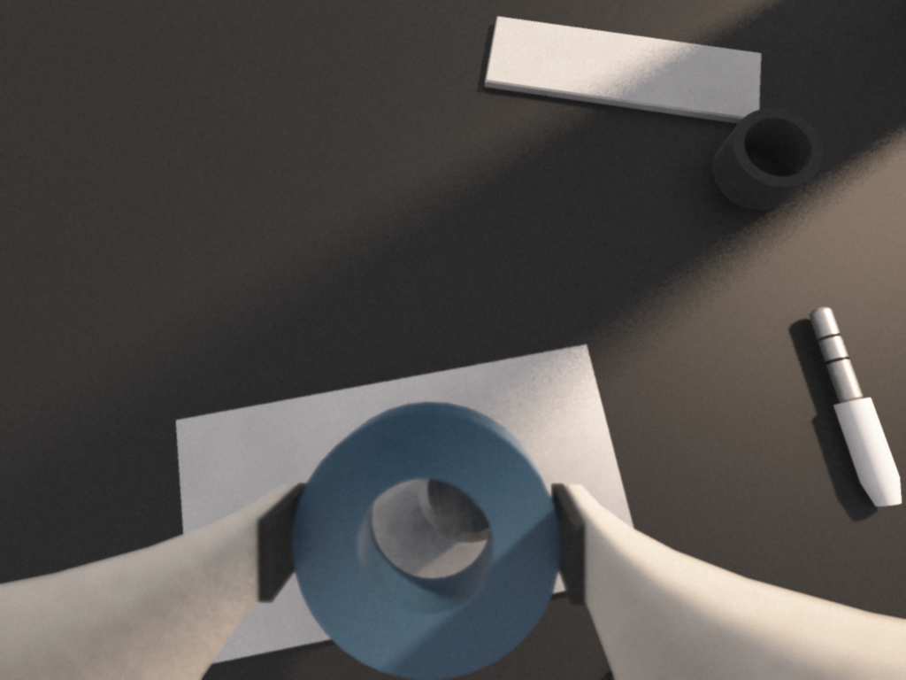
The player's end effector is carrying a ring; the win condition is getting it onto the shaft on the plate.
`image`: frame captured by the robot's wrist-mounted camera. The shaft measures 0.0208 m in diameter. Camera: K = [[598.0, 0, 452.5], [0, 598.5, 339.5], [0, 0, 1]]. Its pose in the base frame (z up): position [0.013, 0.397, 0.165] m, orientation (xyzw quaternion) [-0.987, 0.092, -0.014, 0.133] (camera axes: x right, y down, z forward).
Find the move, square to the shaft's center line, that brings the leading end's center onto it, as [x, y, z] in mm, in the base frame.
[8.2, 4.2, 0.0]
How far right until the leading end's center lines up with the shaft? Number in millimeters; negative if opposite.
7.3
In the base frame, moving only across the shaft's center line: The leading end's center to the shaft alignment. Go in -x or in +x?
+x
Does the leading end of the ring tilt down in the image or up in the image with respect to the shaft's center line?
up
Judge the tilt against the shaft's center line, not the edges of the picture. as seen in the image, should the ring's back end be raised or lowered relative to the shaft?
it should be raised.
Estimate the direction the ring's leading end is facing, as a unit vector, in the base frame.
[0.09, 0.27, -0.96]
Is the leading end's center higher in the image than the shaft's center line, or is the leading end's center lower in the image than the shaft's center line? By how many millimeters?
lower, 5.6 mm
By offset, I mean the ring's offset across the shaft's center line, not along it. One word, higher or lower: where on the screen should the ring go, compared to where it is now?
higher
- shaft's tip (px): [469, 488]
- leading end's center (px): [431, 519]
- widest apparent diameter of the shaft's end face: 86 px
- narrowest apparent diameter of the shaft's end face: 83 px
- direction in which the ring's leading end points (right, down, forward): [0.04, -0.02, 1.00]
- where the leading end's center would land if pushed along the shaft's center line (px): [432, 518]
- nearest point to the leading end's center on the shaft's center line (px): [470, 488]
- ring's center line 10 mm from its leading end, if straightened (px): [429, 520]
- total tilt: 17°
